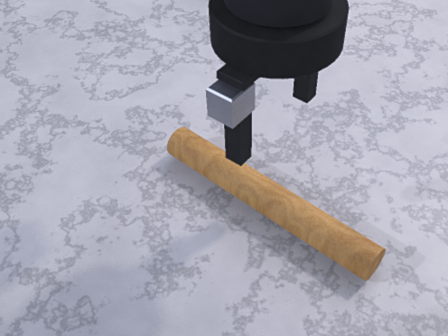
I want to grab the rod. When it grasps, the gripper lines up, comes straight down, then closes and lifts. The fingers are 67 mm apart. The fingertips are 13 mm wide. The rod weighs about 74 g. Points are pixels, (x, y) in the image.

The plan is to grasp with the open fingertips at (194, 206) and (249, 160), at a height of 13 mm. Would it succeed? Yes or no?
Yes
